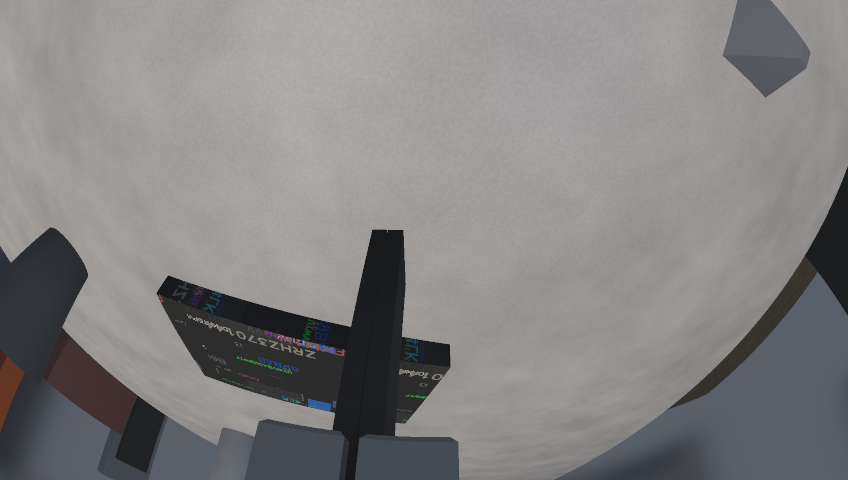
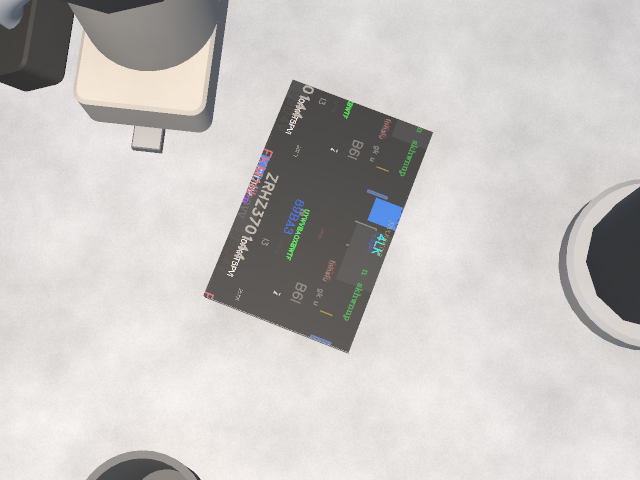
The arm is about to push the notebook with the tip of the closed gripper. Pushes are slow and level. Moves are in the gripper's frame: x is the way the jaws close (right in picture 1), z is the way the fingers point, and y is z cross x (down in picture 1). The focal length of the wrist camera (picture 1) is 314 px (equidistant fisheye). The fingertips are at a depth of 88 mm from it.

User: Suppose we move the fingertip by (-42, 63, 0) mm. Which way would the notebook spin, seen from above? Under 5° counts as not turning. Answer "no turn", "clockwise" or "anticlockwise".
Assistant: no turn

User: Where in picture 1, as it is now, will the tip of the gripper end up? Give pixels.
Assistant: (308, 356)
